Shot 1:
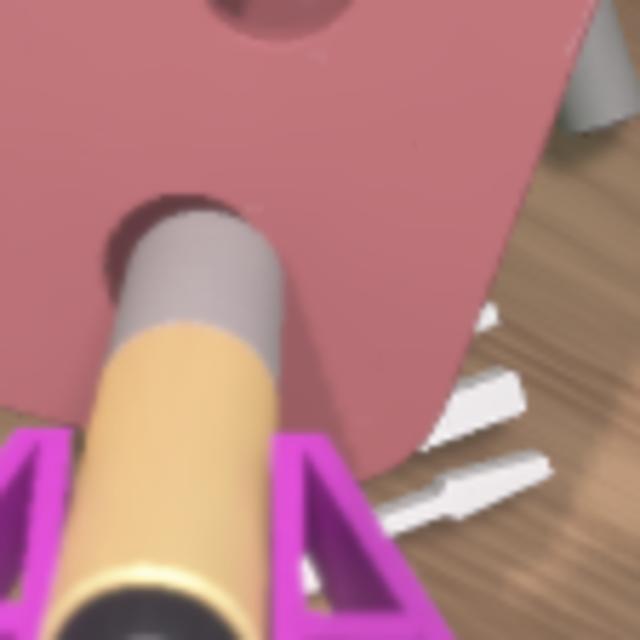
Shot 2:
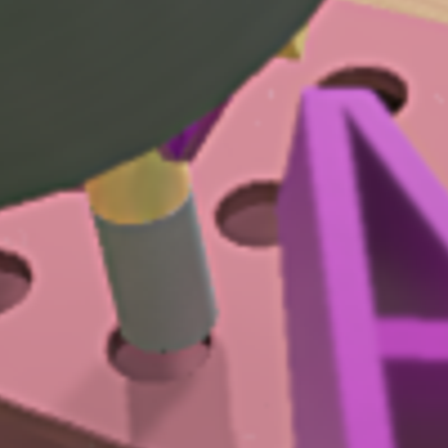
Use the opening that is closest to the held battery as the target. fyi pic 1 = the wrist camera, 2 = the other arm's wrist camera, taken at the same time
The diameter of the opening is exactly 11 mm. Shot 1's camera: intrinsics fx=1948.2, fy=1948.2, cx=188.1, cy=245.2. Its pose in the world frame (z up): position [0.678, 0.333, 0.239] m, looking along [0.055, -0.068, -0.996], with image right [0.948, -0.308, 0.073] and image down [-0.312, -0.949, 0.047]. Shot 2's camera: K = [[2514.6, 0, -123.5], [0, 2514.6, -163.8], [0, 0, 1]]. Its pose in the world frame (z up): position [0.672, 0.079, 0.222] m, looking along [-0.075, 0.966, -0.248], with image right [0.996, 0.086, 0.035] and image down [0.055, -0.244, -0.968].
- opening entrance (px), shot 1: [184, 272]
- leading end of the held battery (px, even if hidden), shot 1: [205, 282]
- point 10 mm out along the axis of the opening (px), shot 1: [180, 335]
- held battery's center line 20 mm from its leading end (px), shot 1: [184, 424]
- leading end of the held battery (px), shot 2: [169, 320]
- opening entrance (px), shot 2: [157, 343]
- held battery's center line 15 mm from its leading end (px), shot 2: [144, 209]
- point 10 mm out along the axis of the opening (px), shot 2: [145, 271]
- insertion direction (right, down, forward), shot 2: [0.19, 0.84, 0.51]
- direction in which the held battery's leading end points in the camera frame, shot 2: [0.23, 0.84, 0.49]
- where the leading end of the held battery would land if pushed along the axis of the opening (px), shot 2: [172, 341]
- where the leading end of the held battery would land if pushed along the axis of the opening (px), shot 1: [205, 264]
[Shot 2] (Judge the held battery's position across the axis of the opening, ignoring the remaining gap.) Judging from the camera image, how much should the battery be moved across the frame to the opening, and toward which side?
2 mm toward the left
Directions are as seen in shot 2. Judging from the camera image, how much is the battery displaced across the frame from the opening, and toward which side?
2 mm toward the right
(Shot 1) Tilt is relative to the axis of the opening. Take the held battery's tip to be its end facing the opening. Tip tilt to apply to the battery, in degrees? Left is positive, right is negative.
+2°
